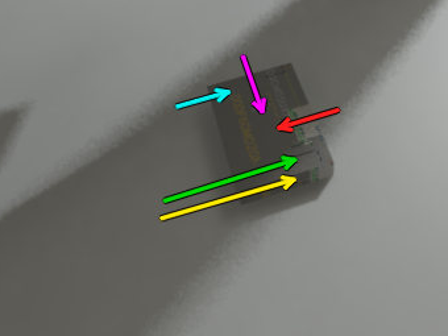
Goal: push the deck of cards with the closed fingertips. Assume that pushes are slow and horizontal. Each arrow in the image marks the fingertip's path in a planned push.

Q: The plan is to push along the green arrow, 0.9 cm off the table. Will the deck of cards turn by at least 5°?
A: Yes
